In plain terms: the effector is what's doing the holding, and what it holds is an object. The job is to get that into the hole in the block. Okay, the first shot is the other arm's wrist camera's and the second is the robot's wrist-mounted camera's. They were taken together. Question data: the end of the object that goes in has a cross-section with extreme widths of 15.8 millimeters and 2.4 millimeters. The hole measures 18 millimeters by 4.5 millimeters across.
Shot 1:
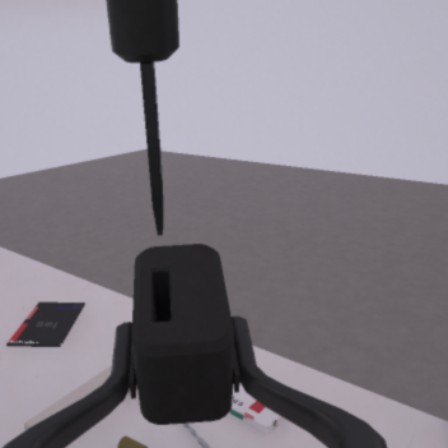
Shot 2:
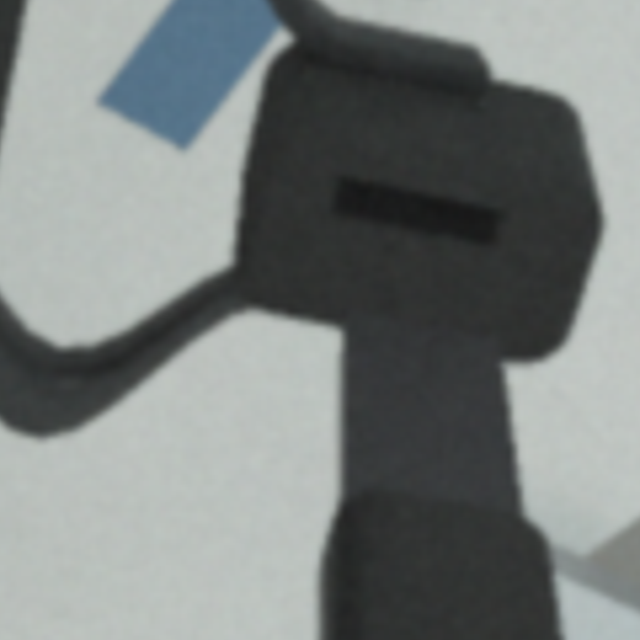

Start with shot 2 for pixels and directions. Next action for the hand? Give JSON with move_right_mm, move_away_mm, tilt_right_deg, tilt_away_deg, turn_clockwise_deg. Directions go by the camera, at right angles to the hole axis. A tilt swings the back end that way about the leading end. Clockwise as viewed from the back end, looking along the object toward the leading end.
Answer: {"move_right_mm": 0.3, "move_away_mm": -1.0, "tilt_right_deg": 0, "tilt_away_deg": 0, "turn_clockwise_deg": 0}
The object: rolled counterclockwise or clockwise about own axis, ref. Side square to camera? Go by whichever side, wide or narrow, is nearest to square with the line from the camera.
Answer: Clockwise
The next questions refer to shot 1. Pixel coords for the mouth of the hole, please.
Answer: (160, 293)
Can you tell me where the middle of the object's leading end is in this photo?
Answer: (159, 215)
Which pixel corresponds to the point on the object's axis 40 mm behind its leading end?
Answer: (145, 38)
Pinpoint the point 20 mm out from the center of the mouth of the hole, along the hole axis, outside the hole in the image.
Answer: (156, 228)
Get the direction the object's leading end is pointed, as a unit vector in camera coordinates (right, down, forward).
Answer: [0.04, 0.86, 0.51]
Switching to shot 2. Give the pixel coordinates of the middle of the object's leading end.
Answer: (420, 328)
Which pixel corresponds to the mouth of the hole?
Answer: (416, 214)
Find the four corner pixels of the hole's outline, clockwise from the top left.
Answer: (340, 178), (502, 213), (491, 249), (330, 215)
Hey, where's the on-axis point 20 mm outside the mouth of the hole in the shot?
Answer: (422, 302)
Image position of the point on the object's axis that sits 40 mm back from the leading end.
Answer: (435, 564)
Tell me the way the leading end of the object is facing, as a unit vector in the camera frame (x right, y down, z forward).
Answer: [-0.03, -0.45, 0.89]
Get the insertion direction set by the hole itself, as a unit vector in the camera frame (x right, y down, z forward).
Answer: [-0.03, -0.46, 0.89]
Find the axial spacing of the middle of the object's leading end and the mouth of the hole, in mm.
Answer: 23.5 mm
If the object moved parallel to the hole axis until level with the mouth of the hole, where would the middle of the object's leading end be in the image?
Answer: (414, 223)
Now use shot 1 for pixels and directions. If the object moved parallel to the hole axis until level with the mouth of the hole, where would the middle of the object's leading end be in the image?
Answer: (165, 292)
